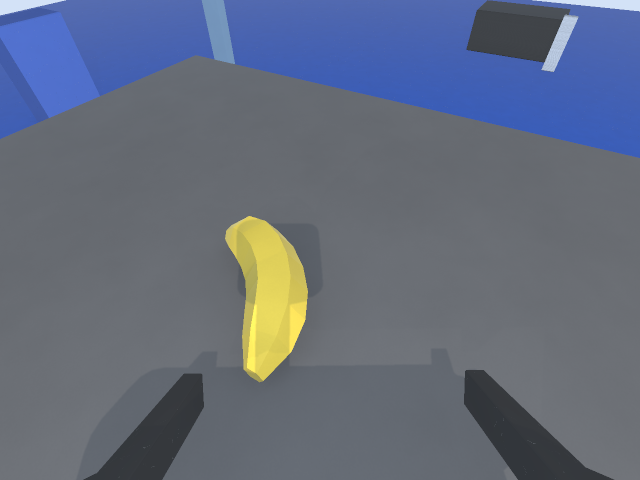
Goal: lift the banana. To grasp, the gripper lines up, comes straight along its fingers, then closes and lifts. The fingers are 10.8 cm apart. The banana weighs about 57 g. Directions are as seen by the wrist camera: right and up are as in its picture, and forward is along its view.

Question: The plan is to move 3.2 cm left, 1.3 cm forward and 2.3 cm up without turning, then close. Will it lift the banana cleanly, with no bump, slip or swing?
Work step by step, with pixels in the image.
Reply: Open fingertips: (142, 327) and (382, 324)
Their height above the table: 3.1 cm
Way in: clear.
Between the pads: nothing. They close 0.5 cm short of it.
Answer: No.

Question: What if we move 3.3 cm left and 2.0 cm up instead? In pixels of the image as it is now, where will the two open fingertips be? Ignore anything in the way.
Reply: (123, 343) and (384, 339)
